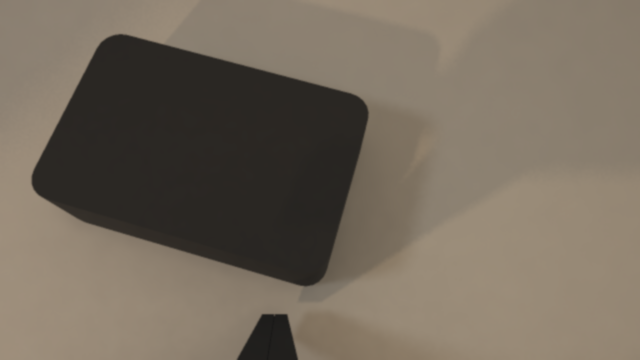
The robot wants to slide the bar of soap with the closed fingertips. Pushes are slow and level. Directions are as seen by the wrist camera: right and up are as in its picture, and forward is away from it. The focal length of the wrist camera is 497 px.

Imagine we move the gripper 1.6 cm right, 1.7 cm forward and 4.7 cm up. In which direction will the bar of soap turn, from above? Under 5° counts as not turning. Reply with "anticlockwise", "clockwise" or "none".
anticlockwise
